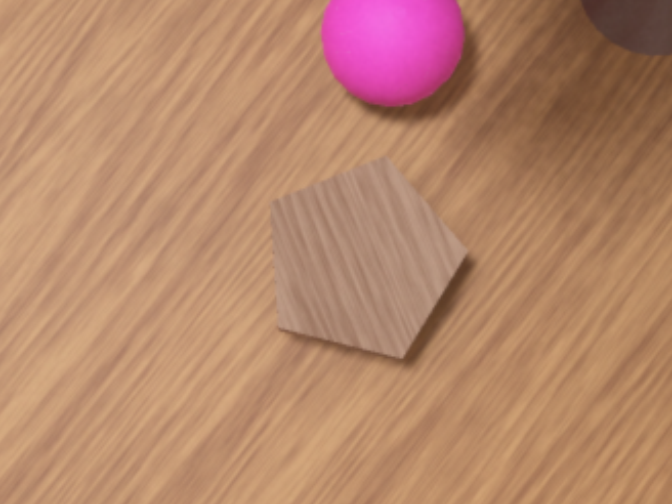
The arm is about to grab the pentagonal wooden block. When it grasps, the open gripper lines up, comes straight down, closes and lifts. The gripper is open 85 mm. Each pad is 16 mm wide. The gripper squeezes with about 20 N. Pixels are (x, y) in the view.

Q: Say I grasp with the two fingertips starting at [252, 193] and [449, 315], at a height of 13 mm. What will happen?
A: It's held firmly, and lifts cleanly.
